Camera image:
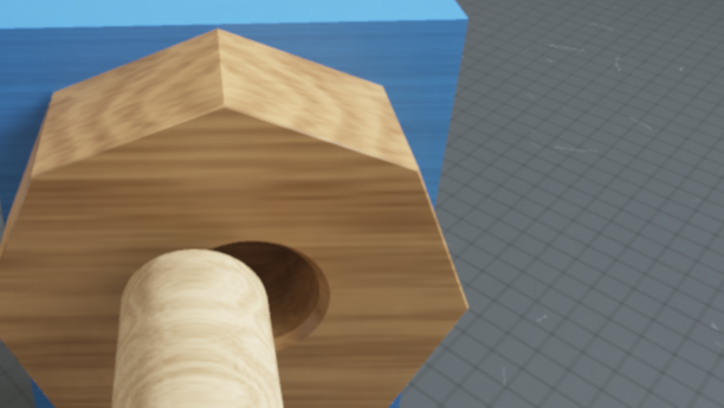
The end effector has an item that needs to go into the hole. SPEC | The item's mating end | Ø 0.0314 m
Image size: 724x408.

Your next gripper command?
Swing the item's back end 4° further from the camera, pivoting on its tip. Move the item 12 mm to the right and 6 mm further from the camera. Then slide it straight in.
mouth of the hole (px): (250, 300)
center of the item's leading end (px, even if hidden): (193, 301)
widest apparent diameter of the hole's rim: 141 px
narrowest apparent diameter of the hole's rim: 101 px
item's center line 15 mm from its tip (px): (195, 354)
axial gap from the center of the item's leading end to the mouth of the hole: 5 mm
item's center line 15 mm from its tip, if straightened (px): (195, 357)
